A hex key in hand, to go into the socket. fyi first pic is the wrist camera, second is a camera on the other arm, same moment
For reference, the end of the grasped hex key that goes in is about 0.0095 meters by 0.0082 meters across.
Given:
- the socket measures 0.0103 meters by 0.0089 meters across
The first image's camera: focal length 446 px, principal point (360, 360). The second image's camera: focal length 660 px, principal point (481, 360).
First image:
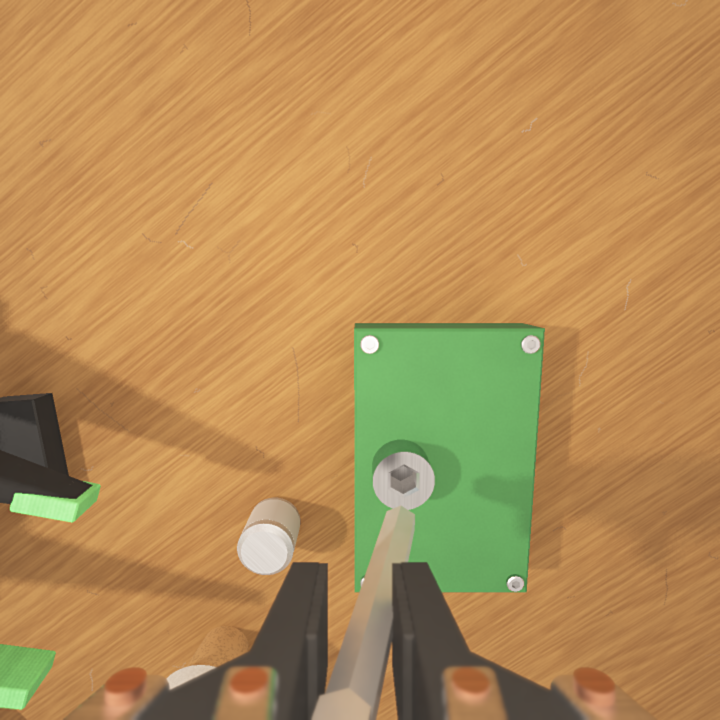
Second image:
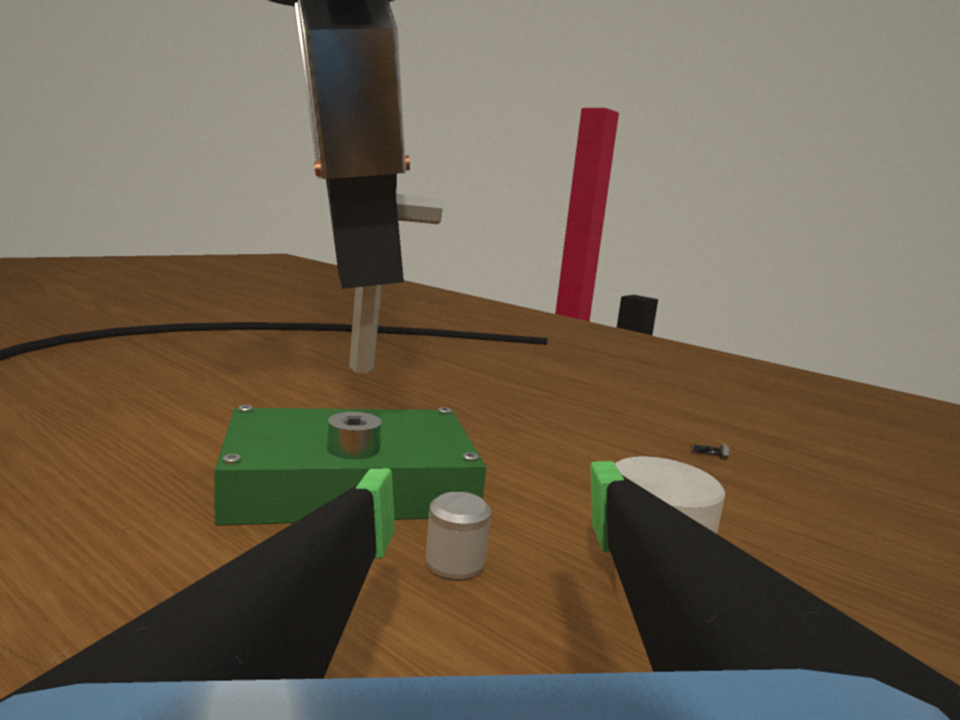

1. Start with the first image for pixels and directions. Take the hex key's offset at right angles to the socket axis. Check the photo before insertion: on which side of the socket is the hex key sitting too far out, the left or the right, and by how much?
The left, 3.2 mm
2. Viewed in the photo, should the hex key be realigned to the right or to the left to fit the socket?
Right
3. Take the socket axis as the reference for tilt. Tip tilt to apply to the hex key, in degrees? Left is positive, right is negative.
+13°
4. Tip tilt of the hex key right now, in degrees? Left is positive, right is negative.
-13°
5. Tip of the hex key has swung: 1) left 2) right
2
